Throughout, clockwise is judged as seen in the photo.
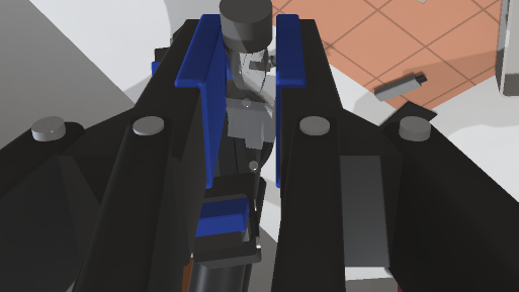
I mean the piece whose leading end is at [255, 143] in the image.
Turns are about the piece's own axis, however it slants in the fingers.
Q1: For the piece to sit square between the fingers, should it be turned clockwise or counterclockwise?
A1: Counterclockwise

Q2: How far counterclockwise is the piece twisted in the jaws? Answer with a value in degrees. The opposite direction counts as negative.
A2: -9
